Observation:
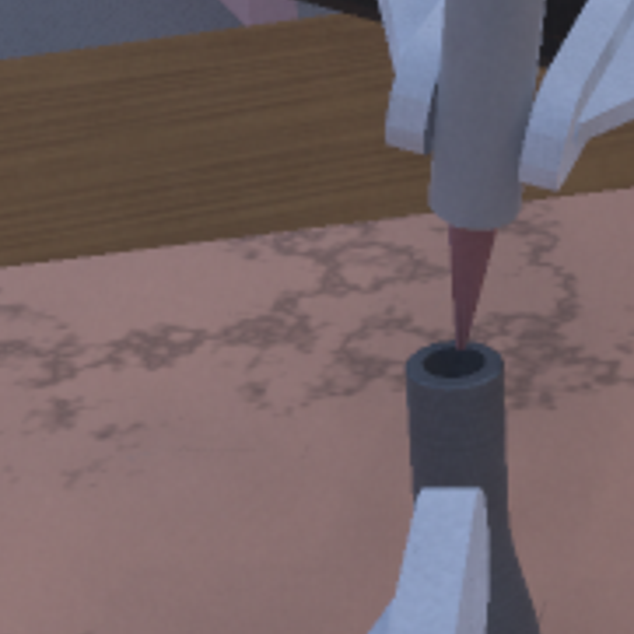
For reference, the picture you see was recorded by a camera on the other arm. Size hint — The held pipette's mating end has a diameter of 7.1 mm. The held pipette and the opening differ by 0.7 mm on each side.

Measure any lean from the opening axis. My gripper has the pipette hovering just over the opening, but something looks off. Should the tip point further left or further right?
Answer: Further right.

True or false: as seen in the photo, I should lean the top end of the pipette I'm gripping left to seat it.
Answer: True

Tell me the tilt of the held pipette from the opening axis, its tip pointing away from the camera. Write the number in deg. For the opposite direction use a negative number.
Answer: 11.0

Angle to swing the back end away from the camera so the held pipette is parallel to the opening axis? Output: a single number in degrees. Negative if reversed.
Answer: 11.0

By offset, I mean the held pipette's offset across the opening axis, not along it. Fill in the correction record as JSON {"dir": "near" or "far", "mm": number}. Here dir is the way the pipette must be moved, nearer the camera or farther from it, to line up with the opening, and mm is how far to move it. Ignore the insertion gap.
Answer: {"dir": "near", "mm": 3}

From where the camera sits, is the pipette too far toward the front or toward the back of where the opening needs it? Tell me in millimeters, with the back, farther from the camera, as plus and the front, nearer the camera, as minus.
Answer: +3 mm

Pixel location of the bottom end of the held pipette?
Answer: (460, 346)

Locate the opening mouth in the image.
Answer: (454, 362)

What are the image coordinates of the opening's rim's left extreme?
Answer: (422, 364)

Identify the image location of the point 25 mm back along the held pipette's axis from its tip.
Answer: (475, 196)

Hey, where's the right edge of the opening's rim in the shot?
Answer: (485, 360)

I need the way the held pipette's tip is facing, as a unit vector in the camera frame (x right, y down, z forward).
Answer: [-0.15, 0.80, 0.58]

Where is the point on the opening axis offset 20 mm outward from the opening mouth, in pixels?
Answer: (448, 228)

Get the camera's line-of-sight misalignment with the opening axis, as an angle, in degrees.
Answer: 60.8

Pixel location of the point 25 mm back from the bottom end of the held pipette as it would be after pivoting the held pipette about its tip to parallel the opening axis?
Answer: (453, 179)

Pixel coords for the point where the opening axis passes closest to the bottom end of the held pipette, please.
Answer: (454, 359)

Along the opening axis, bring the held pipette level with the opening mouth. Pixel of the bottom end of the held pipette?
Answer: (461, 349)

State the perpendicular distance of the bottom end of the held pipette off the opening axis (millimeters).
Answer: 4

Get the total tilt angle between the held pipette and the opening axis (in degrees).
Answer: 12.6
